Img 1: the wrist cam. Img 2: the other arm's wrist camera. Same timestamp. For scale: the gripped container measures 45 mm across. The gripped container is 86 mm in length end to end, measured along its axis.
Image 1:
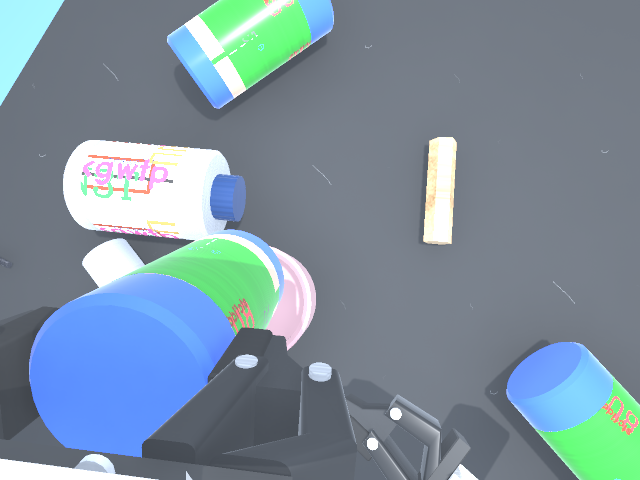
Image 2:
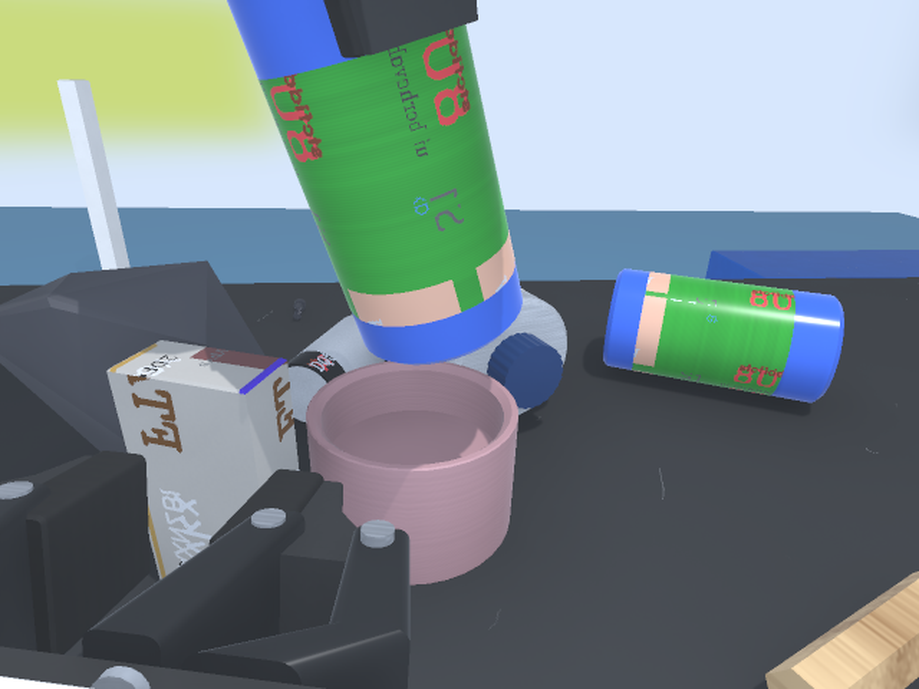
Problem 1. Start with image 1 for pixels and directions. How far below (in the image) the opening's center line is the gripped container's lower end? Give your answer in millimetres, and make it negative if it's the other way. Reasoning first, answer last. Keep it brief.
Leading end at [234, 278], opening at [252, 302]
Gap along the axis ≈ 22.3 mm
Pushed straight in, it lands at [247, 279]
Its miss has a component of 22.9 px up in the image
Scale that way ≈ 2.02 px/mm
Offset = 22.9 / 2.02 = 11.3 mm
=> -11.3
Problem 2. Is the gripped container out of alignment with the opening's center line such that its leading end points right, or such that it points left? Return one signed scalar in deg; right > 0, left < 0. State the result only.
2
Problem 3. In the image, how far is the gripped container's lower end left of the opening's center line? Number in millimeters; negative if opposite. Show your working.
Leading end at [234, 278], opening at [252, 302]
Gap along the axis ≈ 22.3 mm
Pushed straight in, it lands at [247, 279]
Its miss has a component of 6.1 px left
Scale that way ≈ 1.98 px/mm
Offset = 6.1 / 1.98 = 3.1 mm
=> 3.1
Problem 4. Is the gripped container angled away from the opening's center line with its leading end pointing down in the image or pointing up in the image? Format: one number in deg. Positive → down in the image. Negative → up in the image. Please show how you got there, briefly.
Leading end at [234, 278]
50 mm back along its center line: [187, 325]
If it were straight, that would be at [190, 276]
The difference has a component of 48.6 px down in the image
At about 3.22 px/mm, that's 48.6 / 3.22 = 15.1 mm
Its tail end leans asin(15.1 / 50) = 18° that way, so its leading end points up in the image
=> -18
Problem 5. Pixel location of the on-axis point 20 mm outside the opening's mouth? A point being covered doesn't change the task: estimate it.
[242, 304]
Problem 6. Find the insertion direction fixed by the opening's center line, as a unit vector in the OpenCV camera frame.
[0.06, 0.11, 0.99]
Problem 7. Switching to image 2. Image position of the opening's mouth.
[413, 405]
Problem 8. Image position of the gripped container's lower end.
[443, 319]
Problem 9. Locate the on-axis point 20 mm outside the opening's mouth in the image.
[413, 339]
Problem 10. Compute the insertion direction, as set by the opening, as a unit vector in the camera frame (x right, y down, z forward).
[-0.03, 0.91, 0.42]
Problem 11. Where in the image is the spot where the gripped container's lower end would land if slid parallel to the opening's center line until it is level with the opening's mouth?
[442, 390]
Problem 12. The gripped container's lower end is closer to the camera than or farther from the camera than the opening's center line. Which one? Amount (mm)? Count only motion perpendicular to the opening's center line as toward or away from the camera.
farther, 8.6 mm
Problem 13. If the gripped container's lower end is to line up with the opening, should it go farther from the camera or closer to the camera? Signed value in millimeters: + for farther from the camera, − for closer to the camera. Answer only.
-8.6
